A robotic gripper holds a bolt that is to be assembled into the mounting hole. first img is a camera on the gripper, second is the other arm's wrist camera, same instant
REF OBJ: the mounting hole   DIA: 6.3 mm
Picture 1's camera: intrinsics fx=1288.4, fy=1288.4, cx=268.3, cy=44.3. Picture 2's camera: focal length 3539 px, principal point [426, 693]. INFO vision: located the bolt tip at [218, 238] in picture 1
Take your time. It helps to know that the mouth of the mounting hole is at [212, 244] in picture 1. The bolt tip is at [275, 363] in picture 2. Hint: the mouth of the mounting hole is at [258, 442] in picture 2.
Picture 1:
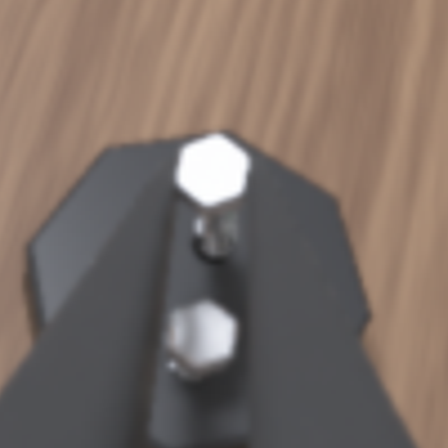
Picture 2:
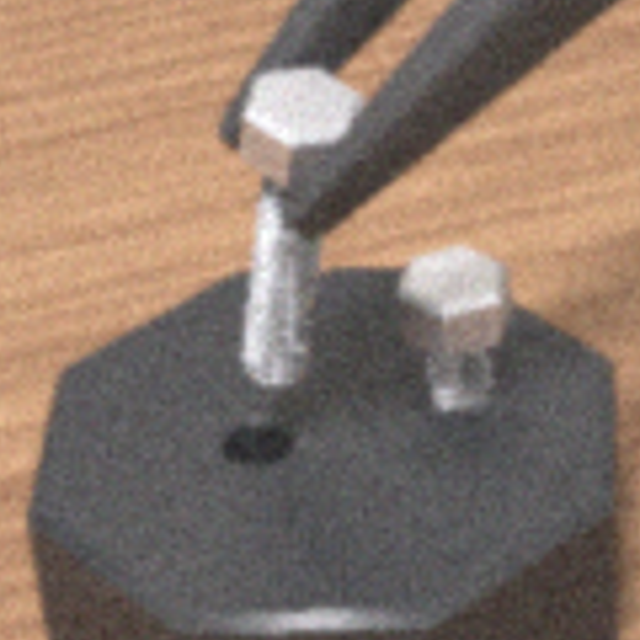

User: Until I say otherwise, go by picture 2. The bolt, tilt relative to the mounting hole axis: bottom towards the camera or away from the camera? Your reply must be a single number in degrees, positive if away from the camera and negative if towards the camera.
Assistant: 7
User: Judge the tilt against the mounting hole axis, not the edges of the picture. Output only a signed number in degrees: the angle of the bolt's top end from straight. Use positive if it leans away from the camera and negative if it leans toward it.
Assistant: -7
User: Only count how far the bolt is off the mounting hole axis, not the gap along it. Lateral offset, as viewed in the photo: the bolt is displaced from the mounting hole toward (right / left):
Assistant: Right
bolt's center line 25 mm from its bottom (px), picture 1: [213, 182]
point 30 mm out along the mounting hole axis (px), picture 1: [243, 160]
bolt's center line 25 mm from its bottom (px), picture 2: [299, 147]
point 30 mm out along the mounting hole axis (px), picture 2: [224, 167]
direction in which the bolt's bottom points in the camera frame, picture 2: [-0.12, 0.66, 0.74]
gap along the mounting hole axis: 8.1 mm
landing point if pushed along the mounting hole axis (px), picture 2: [283, 435]
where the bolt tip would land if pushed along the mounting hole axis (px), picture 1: [211, 258]
